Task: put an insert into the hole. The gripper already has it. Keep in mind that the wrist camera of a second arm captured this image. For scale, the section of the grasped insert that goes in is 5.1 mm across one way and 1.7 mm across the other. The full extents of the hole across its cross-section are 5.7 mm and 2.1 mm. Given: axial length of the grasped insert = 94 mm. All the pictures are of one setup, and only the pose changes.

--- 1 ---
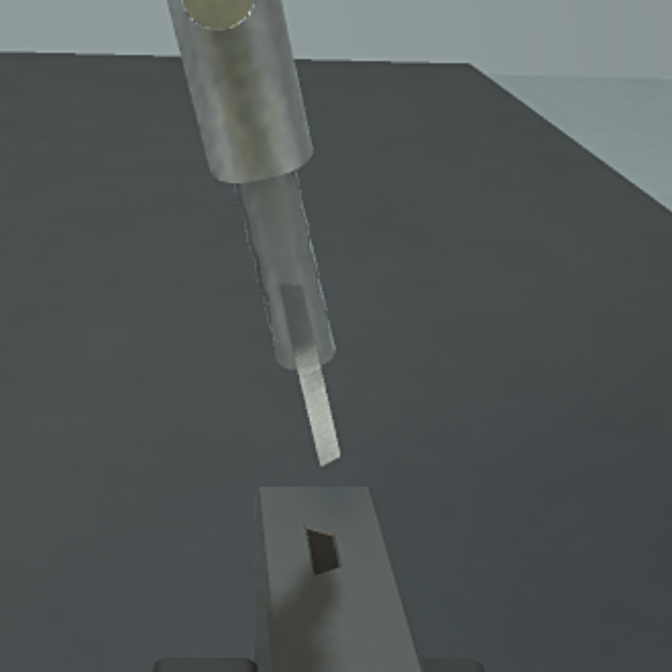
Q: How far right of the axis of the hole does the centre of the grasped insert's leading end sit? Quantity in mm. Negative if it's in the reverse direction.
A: 0
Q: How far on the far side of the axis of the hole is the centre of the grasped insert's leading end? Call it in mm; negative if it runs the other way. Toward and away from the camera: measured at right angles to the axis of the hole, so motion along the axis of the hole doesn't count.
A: 0
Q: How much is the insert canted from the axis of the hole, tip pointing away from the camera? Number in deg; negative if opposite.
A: +11.7
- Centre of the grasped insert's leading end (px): (326, 442)

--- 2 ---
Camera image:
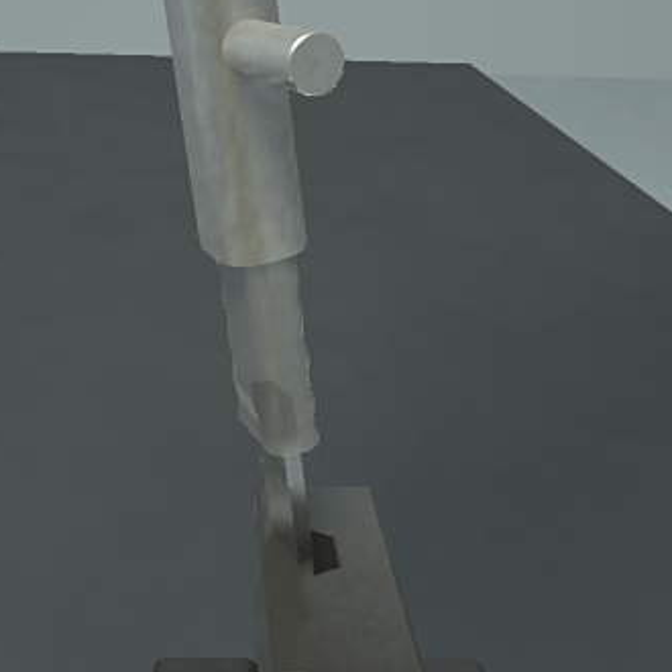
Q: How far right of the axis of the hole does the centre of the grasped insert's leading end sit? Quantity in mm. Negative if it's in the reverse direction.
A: -2
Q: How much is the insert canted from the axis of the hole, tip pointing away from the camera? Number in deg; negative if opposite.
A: +1.2
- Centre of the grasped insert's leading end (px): (294, 544)

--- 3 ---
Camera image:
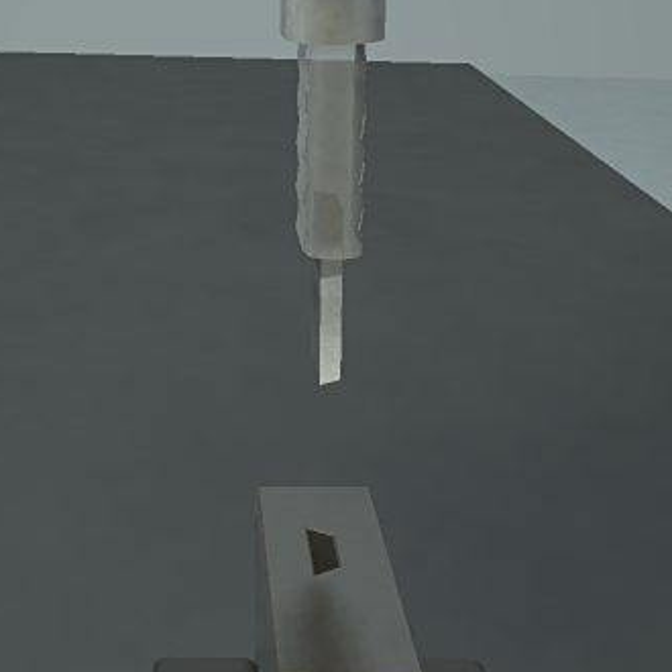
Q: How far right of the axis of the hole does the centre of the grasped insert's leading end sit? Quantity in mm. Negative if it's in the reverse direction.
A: 0
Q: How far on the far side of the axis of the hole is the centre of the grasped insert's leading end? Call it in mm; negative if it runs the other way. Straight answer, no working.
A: 0
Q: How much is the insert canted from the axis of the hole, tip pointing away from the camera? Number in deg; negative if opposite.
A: 0.0
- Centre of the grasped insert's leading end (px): (326, 369)

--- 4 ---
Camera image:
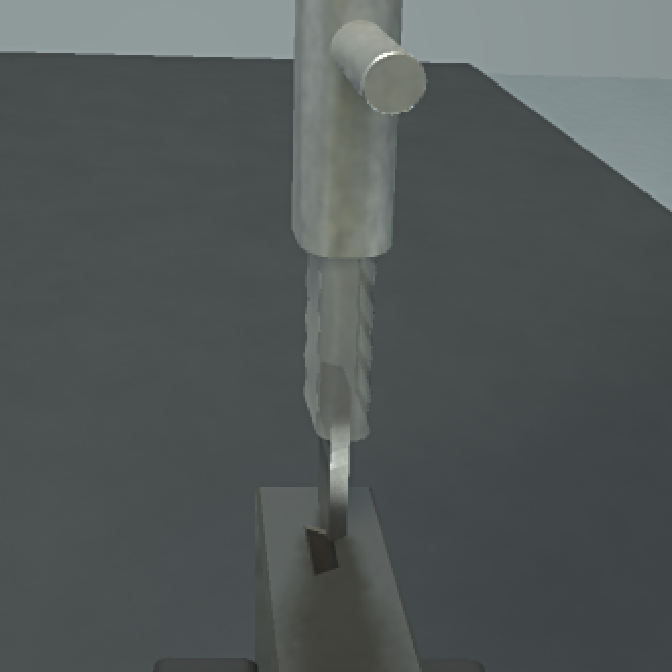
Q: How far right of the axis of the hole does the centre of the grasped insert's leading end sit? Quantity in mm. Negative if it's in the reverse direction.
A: +1
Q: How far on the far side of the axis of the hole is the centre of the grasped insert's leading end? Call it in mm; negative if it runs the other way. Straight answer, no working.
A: +3
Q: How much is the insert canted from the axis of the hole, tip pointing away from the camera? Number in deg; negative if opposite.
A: +3.4
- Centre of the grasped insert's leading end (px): (332, 521)
